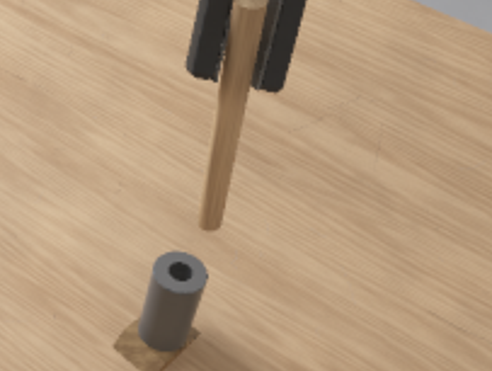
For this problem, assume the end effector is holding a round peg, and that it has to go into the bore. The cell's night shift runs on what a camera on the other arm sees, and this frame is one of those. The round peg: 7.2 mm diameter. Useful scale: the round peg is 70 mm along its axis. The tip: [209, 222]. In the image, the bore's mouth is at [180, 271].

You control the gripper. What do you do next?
Swing the round peg's tail end 4.9° to the right and 2.4° further from the camera, pivoting on its tip. Move the round peg 3.9 mm to the left and 10.9 mm further from the camera. Then push it straight in.
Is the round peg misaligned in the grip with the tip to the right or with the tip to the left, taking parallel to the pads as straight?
right
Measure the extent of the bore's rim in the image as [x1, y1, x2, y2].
[168, 262, 193, 281]
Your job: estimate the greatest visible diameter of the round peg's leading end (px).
25
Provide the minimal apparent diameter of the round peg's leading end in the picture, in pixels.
18
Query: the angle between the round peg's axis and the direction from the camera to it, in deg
43.6
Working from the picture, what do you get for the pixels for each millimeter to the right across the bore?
3.0
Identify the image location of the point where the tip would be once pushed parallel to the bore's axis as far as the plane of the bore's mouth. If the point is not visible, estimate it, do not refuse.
[184, 298]
